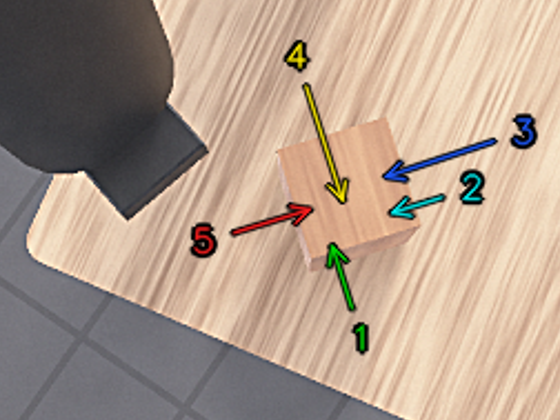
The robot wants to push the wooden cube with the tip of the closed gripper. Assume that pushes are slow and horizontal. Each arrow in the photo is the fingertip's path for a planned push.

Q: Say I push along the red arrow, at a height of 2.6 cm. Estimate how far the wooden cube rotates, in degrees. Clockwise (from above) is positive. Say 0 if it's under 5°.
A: 0
